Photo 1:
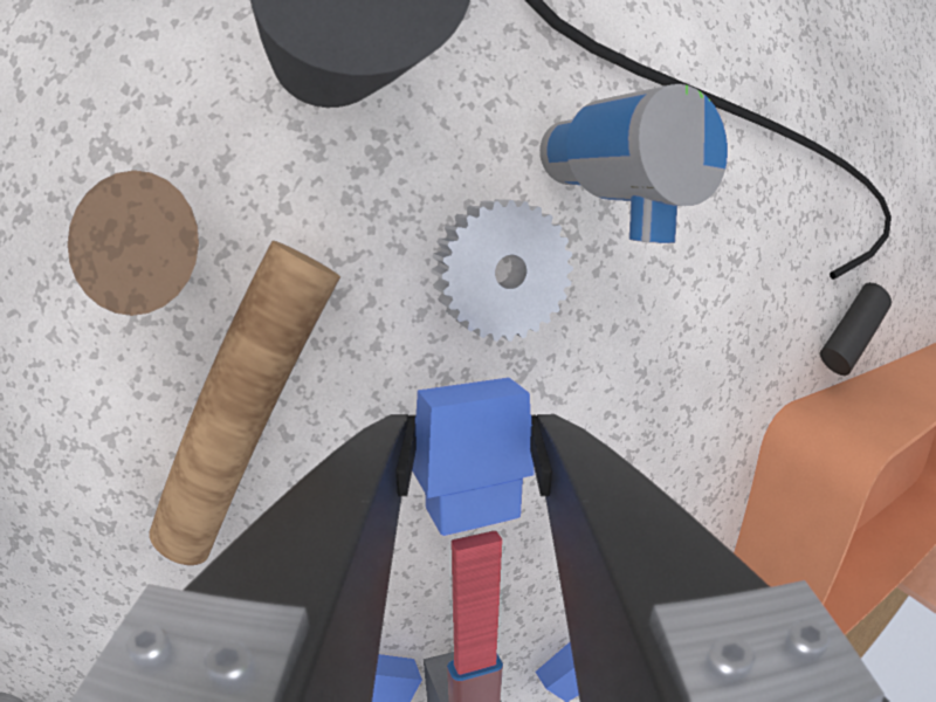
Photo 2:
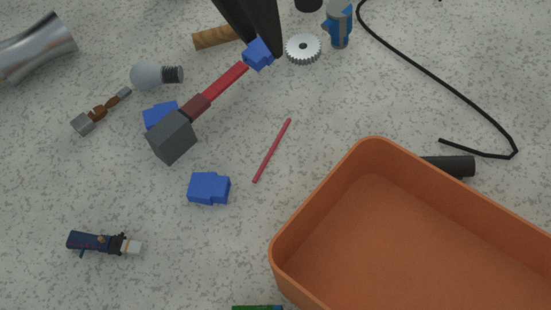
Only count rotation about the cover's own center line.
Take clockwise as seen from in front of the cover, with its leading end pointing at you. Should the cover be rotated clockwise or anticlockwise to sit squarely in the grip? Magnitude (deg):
21° anticlockwise
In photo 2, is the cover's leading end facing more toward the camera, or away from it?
Toward
